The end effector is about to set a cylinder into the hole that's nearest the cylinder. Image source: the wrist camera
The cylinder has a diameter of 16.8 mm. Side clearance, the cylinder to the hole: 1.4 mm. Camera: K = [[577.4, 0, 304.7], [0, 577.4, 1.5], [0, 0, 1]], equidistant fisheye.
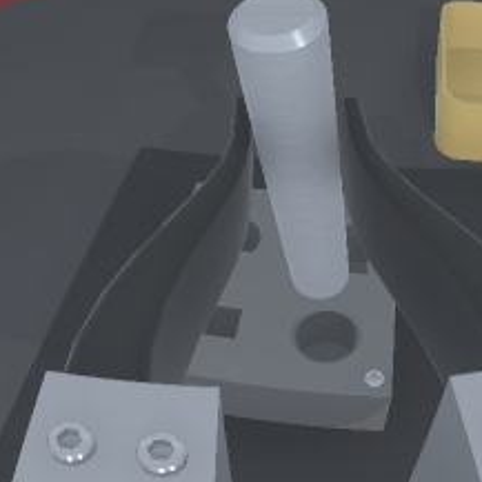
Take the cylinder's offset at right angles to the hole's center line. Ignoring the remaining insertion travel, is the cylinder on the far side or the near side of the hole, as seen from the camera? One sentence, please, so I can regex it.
It is on the far side.
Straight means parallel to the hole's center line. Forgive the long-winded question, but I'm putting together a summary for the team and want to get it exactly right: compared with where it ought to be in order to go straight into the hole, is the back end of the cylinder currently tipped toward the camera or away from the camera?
Toward
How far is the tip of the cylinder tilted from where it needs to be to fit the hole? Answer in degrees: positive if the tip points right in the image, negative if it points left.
+3.7°
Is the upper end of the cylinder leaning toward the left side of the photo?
Yes
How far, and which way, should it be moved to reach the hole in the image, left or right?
1.6 mm right
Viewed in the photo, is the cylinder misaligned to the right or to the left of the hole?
Left
